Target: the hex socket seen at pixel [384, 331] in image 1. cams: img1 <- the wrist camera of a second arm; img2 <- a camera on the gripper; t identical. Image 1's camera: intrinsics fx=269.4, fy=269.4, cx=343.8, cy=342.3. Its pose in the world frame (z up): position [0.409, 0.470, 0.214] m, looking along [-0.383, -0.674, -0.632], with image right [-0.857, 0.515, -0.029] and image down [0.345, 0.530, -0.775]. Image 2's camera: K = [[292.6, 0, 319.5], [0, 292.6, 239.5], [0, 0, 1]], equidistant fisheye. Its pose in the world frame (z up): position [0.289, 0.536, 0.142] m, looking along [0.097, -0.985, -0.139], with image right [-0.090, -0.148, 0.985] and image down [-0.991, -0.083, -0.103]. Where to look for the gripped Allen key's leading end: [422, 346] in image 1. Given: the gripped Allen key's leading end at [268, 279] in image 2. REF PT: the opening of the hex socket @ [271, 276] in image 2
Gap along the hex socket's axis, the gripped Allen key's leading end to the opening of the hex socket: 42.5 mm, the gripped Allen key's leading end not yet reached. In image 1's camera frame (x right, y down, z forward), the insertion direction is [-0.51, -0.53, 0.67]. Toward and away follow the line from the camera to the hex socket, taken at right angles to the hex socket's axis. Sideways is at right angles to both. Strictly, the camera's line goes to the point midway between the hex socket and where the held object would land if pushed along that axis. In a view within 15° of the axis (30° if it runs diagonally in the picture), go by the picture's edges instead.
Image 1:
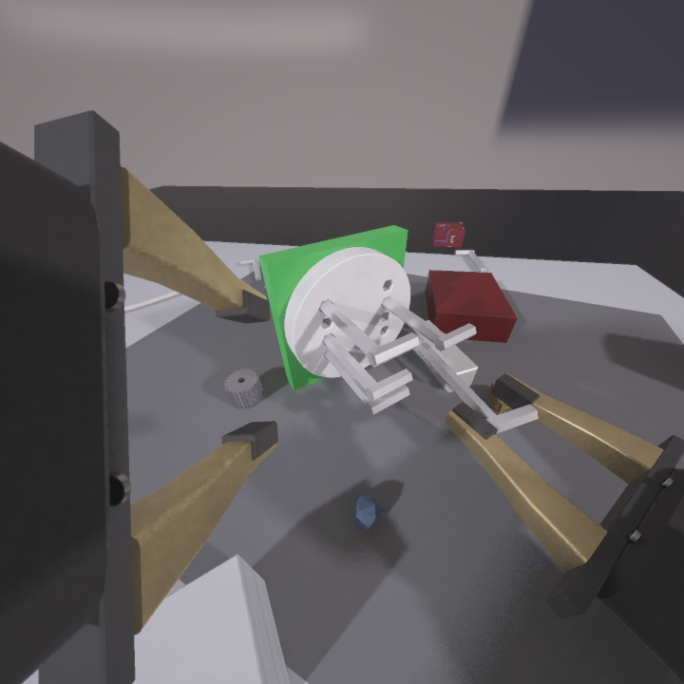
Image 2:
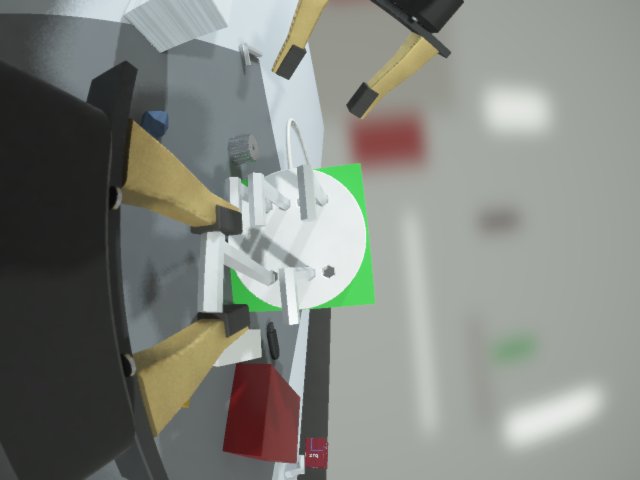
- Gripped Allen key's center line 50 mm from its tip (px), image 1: [467, 395]
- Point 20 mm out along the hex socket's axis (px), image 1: [399, 343]
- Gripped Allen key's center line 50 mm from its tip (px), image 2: [234, 259]
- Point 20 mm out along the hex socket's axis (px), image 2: [262, 277]
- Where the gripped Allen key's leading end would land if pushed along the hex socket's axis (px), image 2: [286, 276]
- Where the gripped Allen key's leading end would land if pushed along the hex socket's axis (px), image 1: [386, 319]

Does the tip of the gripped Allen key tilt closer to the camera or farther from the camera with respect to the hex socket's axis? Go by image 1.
Farther

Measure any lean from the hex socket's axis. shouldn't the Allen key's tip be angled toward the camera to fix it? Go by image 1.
yes

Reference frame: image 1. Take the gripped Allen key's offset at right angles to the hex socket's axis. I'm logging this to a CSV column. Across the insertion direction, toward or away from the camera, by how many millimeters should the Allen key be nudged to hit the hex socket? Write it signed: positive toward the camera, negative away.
-8.4

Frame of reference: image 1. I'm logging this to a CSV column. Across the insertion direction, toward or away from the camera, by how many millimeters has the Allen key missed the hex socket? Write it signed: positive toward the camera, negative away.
8.4

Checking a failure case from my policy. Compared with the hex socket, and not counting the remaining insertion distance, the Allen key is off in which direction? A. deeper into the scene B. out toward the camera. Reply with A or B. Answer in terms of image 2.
B

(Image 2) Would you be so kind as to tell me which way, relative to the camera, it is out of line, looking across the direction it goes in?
Toward the camera

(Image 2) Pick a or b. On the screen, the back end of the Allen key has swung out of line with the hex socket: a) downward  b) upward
b

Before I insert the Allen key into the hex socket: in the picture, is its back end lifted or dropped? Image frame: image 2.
Lifted
